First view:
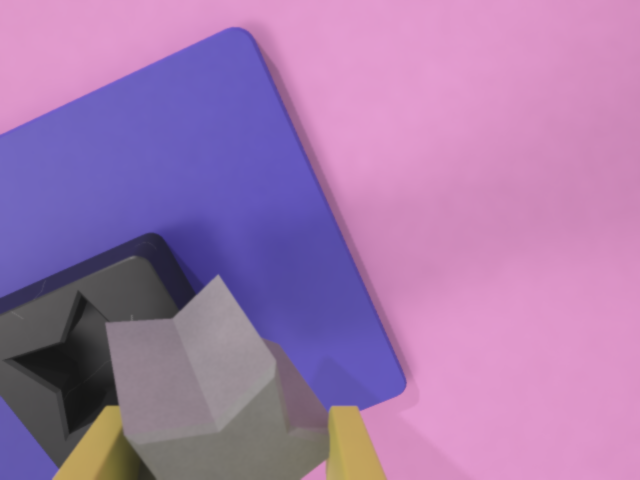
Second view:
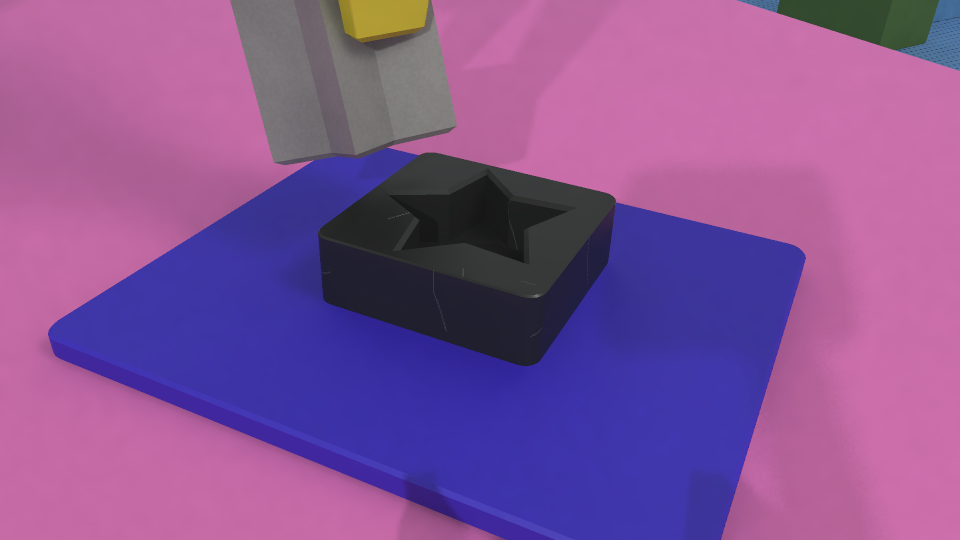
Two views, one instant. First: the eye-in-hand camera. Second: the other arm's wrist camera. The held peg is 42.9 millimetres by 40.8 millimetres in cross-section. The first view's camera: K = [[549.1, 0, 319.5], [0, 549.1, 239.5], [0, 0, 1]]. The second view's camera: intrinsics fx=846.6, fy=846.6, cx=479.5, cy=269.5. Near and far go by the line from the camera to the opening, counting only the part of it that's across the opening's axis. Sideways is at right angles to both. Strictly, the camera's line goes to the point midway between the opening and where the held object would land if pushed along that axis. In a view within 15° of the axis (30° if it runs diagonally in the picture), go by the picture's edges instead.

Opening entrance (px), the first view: [101, 374]
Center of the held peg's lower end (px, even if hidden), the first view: [189, 357]
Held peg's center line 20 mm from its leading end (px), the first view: [209, 405]
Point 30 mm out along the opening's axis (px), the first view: [59, 455]
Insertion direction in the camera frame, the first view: [-0.07, -0.35, 0.93]
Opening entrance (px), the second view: [473, 213]
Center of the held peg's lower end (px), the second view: [369, 145]
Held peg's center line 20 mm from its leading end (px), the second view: [349, 59]
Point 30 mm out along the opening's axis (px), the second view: [478, 89]
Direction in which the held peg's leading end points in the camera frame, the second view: [0.19, 0.94, 0.28]
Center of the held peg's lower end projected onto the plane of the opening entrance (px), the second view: [371, 186]
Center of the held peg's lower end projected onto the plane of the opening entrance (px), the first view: [196, 334]
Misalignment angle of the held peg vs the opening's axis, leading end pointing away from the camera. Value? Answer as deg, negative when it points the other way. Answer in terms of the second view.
-16
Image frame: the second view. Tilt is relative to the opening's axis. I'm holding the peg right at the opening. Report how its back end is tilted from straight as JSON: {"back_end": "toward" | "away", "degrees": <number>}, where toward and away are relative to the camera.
{"back_end": "away", "degrees": 16}
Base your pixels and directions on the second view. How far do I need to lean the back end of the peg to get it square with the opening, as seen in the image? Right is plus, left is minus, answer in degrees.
12°
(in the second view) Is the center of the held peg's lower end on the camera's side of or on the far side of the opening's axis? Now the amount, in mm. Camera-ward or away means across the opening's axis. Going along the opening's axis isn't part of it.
14 mm to the far side
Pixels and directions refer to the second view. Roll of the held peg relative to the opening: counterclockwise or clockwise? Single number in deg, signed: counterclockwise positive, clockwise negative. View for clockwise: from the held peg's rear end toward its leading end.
-26
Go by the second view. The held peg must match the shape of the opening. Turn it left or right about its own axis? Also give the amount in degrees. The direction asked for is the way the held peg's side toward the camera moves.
26° right
